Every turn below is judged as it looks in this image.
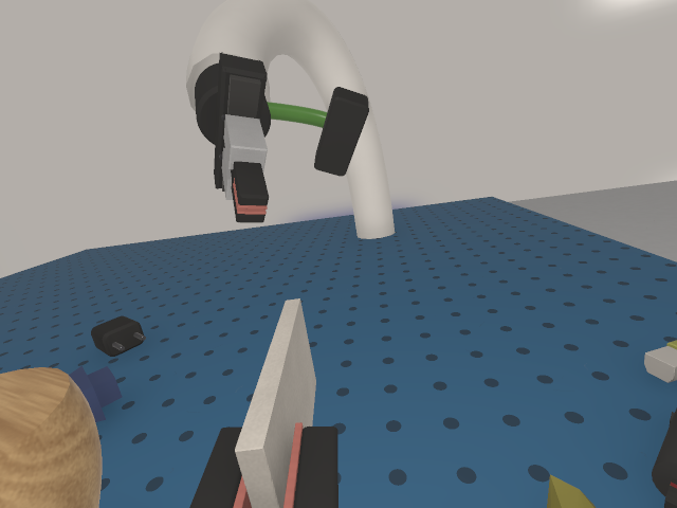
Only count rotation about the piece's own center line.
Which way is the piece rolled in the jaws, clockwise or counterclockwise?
counterclockwise
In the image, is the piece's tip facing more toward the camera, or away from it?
away
